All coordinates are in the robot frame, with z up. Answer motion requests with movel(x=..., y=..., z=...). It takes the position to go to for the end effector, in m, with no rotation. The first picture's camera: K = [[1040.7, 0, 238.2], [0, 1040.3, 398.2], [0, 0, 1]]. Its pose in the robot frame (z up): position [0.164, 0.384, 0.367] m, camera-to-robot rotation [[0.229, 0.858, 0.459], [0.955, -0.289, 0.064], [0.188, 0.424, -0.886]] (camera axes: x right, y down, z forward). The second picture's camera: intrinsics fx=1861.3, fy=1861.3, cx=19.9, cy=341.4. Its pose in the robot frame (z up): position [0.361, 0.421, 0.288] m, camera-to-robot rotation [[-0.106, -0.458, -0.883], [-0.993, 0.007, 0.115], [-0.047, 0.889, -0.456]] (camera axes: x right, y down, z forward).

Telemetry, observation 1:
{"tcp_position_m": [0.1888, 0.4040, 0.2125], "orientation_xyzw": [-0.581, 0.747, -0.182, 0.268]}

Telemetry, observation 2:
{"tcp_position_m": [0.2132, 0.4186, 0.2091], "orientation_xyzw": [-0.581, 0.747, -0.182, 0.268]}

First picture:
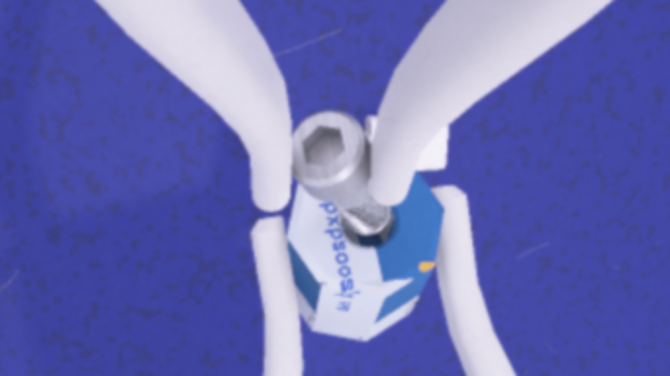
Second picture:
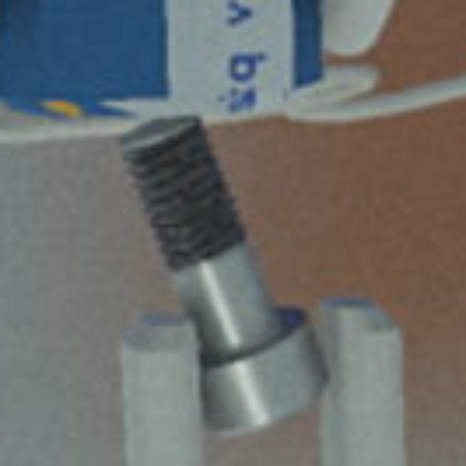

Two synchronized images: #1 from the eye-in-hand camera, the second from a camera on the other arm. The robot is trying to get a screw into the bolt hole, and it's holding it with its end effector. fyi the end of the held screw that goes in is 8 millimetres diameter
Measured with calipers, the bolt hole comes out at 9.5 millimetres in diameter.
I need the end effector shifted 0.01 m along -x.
movel(x=0.2032, y=0.4186, z=0.2091)
